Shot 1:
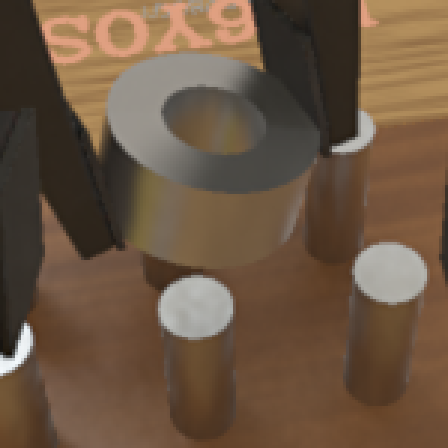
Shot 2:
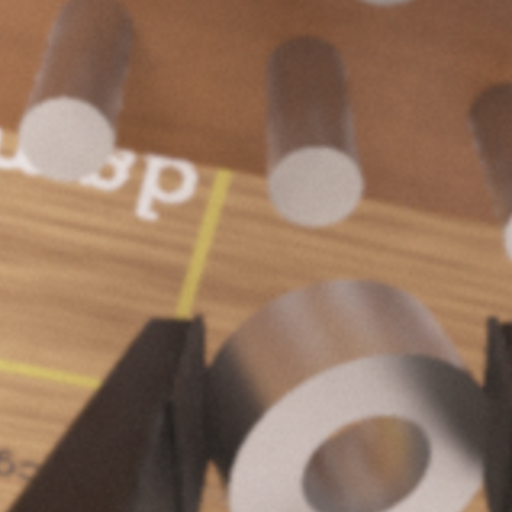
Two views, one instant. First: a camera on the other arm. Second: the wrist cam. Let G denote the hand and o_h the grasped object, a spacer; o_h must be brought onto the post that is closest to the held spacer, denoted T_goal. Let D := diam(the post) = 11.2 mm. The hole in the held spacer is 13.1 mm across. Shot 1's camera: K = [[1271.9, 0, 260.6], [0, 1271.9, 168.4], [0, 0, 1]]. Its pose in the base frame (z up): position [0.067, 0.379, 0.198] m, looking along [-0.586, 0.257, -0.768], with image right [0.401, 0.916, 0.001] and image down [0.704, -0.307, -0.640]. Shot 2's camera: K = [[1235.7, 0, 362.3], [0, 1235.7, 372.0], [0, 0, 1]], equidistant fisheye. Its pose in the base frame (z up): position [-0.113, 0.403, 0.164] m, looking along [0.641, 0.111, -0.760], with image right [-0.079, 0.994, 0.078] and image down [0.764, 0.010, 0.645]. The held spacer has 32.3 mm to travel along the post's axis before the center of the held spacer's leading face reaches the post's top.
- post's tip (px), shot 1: (196, 307)
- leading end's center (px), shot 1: (195, 194)
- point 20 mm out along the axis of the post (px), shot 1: (190, 227)
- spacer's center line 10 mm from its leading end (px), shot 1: (210, 136)
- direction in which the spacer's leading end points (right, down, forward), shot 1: [-0.21, 0.74, 0.64]
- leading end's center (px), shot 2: (324, 389)
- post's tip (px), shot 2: (315, 187)
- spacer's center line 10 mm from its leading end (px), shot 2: (357, 451)
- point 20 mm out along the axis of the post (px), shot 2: (324, 285)
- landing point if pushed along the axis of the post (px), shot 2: (310, 216)
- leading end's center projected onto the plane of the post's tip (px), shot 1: (204, 329)
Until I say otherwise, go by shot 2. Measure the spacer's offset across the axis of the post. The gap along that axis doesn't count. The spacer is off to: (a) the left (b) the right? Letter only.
a
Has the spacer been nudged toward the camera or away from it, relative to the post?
Away from it
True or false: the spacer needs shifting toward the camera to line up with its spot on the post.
True
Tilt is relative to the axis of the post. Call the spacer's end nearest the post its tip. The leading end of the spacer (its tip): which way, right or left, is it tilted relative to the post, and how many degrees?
Left, 15°
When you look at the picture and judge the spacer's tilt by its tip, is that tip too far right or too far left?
The tip is too far left.
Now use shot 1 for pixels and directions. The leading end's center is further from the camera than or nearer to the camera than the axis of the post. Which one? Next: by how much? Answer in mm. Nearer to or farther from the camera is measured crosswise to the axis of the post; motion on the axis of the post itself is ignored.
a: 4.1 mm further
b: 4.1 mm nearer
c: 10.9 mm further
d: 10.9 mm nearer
b
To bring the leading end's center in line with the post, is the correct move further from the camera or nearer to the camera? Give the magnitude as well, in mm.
further, 4.1 mm
